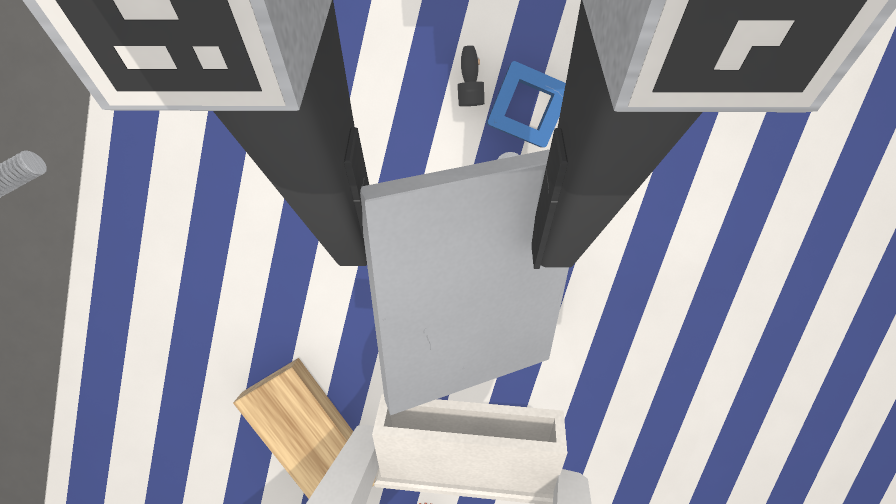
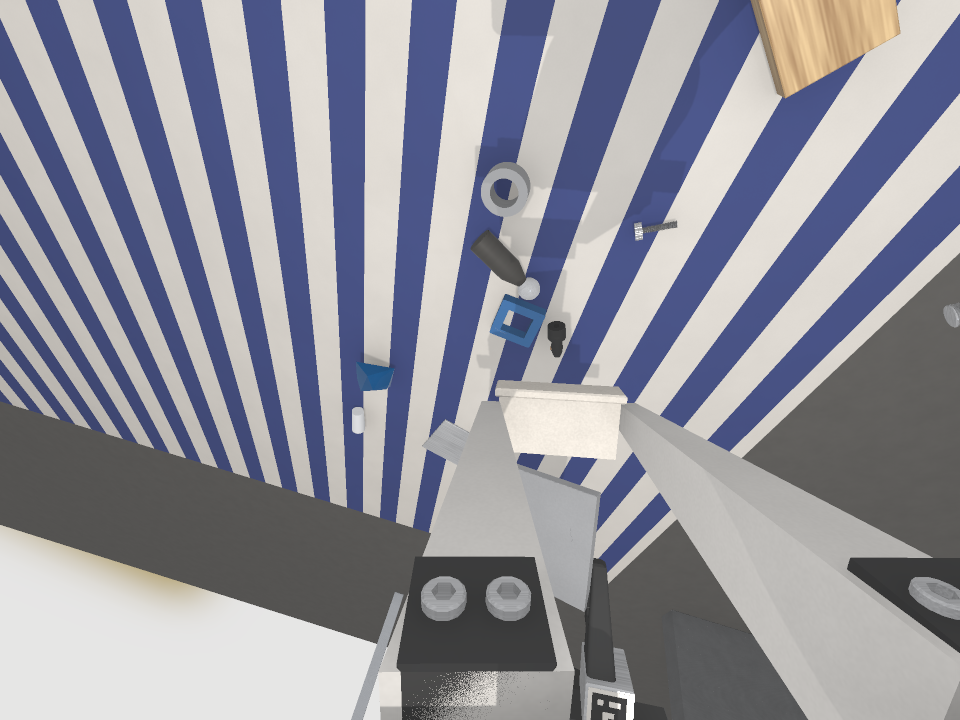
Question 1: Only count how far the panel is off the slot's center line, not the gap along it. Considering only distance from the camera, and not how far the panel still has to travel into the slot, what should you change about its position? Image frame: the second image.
Move it closer to the camera
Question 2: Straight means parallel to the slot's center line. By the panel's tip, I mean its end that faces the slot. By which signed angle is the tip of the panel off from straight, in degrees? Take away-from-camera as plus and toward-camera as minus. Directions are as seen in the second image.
-2°
